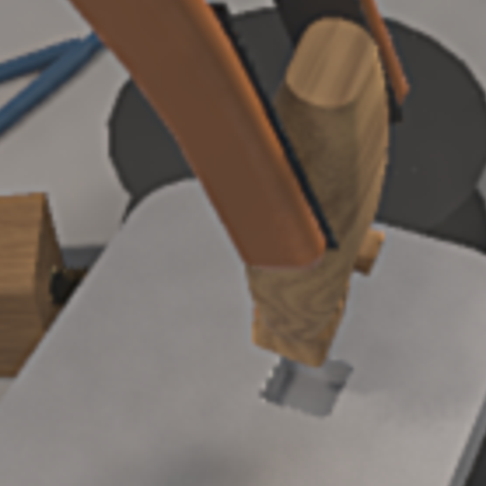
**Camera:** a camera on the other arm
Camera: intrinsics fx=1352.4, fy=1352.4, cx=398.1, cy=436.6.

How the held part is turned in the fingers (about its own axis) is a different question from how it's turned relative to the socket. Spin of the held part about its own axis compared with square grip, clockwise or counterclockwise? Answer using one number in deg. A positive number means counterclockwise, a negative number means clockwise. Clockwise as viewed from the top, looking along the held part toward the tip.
2
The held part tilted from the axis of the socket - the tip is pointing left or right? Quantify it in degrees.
Left, 5 deg
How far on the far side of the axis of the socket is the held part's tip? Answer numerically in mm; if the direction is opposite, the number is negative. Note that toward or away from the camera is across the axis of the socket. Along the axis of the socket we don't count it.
-2
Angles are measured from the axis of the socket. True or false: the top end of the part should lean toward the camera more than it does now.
False
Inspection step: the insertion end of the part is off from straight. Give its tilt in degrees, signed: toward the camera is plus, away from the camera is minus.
-14°
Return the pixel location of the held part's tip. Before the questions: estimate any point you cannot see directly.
[298, 327]
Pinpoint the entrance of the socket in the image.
[306, 381]
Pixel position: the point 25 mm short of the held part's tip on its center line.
[311, 222]
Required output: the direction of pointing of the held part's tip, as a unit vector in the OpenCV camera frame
[-0.13, 0.39, 0.91]
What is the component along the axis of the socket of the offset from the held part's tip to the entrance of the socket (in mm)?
13 mm
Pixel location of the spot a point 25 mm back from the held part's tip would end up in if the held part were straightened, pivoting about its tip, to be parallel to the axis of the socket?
[289, 181]
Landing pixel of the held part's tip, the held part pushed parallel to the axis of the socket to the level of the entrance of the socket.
[302, 392]
